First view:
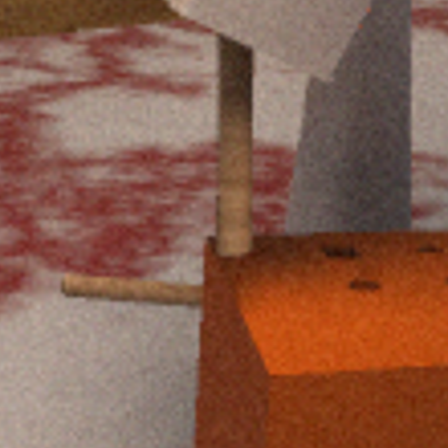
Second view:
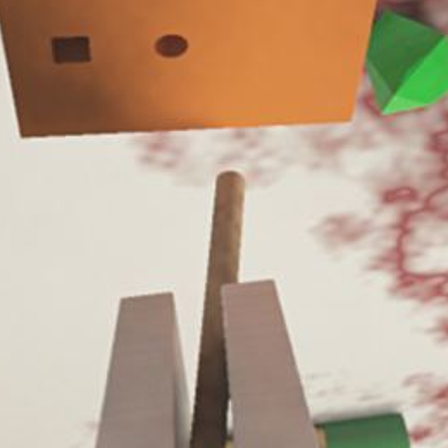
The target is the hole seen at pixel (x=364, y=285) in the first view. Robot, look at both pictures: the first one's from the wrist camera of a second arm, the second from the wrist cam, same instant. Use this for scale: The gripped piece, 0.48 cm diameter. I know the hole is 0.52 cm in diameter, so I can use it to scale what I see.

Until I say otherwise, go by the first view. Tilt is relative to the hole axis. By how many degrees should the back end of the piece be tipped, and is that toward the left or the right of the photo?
3.1°, toward the right.
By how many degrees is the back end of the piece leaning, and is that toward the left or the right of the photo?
3.1°, toward the left.
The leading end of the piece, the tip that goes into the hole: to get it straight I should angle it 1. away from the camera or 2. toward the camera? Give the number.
1
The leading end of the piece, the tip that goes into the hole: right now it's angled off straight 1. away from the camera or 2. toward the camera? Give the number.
2
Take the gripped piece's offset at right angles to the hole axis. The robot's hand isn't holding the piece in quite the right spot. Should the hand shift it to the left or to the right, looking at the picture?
It should shift it to the right.
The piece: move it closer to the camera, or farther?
Farther
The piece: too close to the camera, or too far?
Too close
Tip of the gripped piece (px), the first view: (234, 255)
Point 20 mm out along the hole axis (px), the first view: (374, 159)
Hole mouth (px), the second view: (171, 46)
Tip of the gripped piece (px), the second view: (231, 176)
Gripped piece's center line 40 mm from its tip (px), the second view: (210, 418)
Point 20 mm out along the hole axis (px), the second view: (179, 150)
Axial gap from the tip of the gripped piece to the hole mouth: 8.8 mm
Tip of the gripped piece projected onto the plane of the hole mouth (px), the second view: (226, 134)
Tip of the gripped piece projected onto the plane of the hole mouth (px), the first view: (230, 314)
